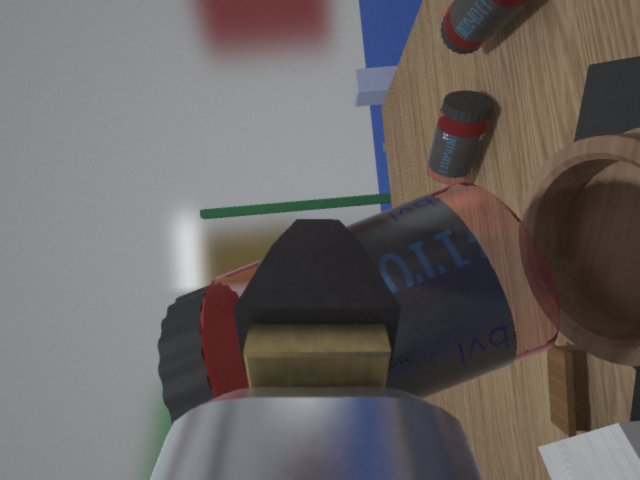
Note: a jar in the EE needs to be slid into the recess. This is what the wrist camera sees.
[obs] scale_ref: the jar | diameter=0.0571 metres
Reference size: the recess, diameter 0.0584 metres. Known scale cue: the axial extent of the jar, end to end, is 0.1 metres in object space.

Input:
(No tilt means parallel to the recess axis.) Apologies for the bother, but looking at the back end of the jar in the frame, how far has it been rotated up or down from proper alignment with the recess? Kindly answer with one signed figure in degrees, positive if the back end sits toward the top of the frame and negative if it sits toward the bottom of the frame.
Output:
-16°

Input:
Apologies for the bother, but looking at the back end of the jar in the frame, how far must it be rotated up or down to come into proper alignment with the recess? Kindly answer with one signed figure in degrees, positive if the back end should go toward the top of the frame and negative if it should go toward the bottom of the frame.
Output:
+16°

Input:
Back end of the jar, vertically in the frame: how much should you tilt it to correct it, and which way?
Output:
16°, up

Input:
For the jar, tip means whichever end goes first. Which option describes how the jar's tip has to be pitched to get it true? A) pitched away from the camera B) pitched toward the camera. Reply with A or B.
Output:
A

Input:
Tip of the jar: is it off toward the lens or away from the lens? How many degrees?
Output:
Toward the lens, 3°

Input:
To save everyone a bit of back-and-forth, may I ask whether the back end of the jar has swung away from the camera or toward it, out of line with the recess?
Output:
Away

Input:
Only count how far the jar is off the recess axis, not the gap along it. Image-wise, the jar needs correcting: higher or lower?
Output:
Higher

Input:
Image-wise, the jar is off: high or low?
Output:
Low

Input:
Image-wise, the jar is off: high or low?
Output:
Low

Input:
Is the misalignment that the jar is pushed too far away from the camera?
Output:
No
